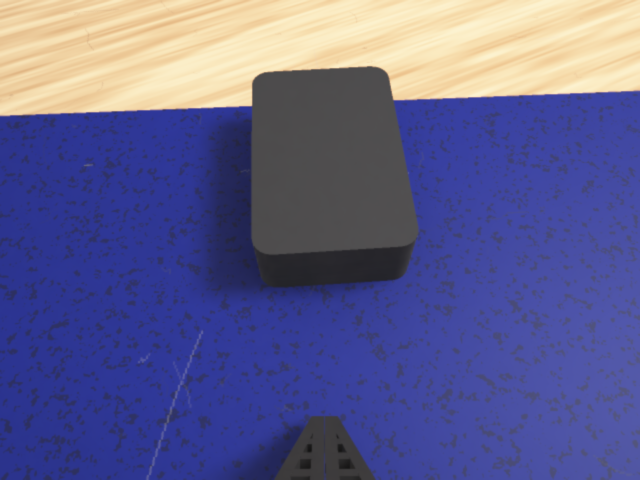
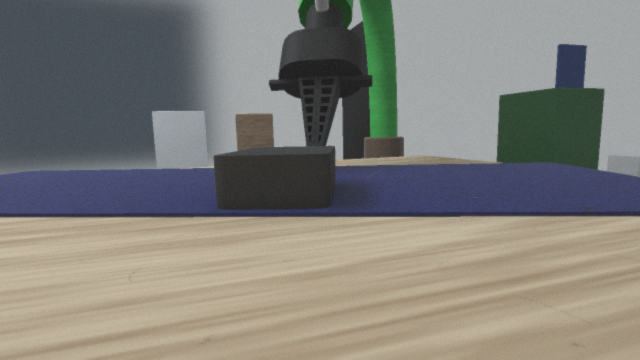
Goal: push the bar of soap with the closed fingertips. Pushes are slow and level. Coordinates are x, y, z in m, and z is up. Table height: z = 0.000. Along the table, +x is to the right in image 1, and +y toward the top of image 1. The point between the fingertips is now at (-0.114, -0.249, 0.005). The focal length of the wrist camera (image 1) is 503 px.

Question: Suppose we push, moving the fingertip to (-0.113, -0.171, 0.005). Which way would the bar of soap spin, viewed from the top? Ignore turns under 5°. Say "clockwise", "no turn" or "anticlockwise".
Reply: no turn
